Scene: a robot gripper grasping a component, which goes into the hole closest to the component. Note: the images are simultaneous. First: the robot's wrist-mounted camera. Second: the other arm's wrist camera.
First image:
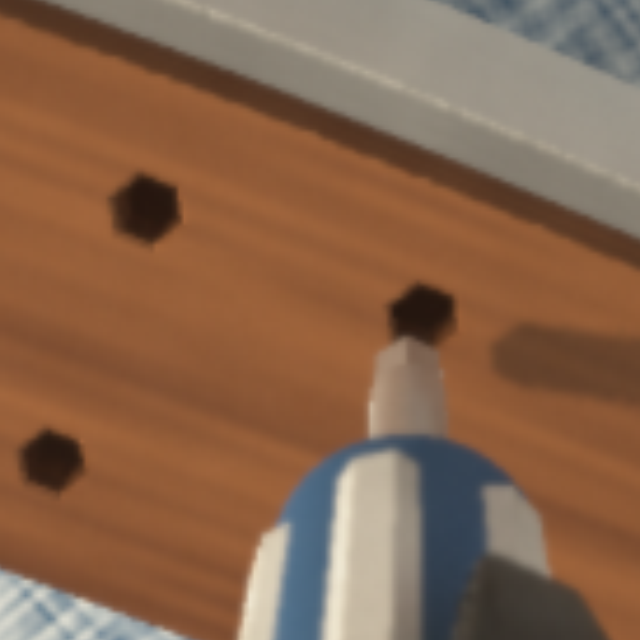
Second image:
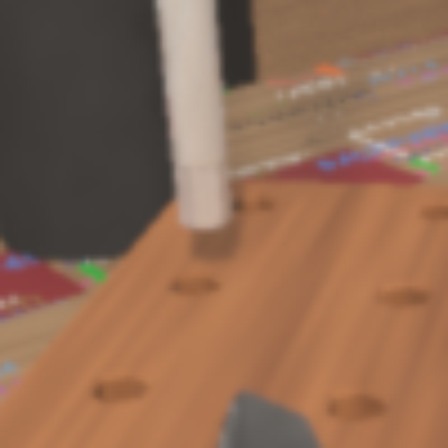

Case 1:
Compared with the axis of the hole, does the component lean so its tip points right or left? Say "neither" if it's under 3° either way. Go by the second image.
neither

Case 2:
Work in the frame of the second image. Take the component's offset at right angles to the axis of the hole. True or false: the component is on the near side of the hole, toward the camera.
True

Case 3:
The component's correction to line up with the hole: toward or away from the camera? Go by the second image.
Away

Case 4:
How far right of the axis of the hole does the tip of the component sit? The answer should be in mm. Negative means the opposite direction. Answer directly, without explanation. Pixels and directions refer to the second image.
+2.5

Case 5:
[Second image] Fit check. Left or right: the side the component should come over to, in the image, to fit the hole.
Left
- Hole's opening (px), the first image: (425, 319)
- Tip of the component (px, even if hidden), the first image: (408, 368)
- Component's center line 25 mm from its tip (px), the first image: (408, 451)
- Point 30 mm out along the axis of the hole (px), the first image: (426, 408)
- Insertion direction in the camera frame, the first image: [-0.02, -0.47, 0.88]
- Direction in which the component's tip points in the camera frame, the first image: [-0.02, -0.47, 0.88]
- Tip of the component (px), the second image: (206, 222)
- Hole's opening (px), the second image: (195, 283)
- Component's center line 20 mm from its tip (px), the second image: (193, 89)
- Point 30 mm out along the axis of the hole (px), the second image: (175, 89)
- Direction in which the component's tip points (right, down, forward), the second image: [0.07, 0.87, 0.50]
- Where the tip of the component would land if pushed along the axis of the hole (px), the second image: (212, 286)
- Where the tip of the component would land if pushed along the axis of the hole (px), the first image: (408, 340)
